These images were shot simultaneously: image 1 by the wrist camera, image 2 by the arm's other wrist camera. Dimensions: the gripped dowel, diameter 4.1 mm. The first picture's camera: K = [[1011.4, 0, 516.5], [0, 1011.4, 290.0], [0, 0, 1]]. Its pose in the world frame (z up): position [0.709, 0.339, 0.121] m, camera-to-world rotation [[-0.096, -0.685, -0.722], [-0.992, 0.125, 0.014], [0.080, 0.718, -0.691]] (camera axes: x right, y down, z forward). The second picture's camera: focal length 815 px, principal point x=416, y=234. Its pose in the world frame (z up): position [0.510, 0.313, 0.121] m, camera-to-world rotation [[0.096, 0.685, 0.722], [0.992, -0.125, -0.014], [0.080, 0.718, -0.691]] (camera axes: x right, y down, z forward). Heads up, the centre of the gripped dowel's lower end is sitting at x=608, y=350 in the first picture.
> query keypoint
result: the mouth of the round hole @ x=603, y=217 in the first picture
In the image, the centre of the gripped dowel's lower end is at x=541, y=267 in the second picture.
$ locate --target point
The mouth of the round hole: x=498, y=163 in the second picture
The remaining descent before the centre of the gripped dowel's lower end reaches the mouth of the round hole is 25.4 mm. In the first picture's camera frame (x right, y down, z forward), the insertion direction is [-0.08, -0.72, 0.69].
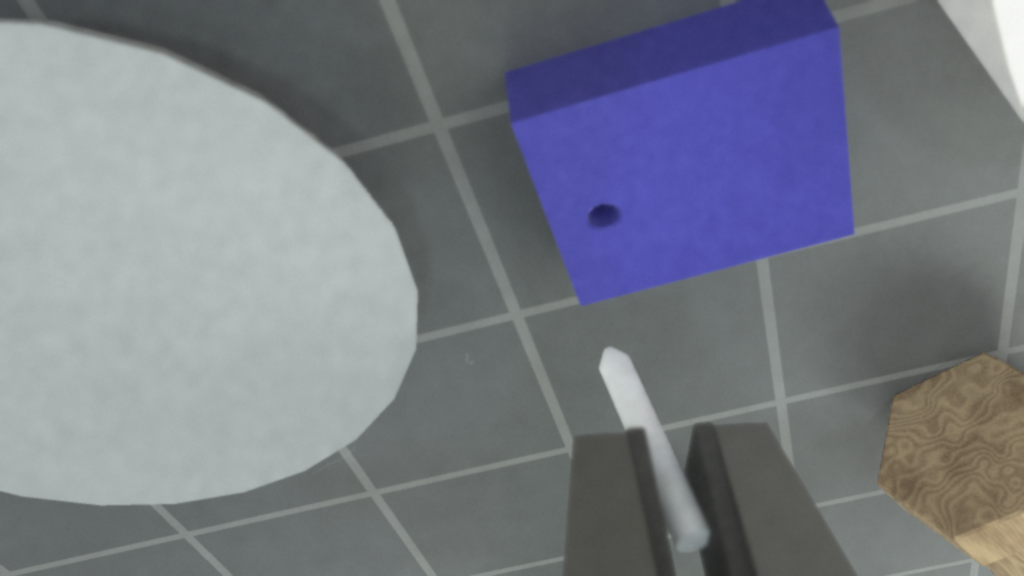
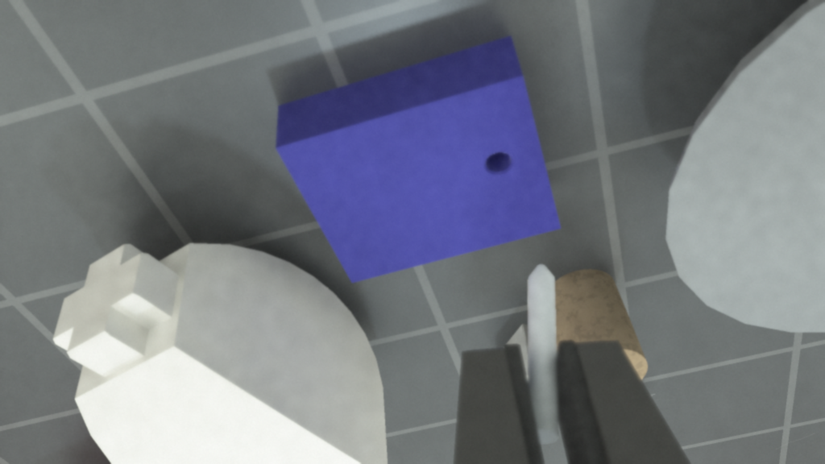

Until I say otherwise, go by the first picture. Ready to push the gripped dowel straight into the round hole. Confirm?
Not yet. Swing the gripped dowel's back end 10° left, pivoting on its leading end. Move the gripped dowel 3 mm right. Then slide it straight in.
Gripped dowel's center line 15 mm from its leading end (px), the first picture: x=648, y=439
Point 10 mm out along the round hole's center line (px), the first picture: x=613, y=265
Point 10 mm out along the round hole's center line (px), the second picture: x=507, y=201
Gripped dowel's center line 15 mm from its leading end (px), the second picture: x=542, y=346
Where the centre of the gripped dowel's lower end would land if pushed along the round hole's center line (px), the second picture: x=515, y=162
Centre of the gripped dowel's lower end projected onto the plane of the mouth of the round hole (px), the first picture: x=584, y=219
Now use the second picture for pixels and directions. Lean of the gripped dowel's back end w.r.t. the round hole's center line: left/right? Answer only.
Left
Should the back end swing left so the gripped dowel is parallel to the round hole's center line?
No
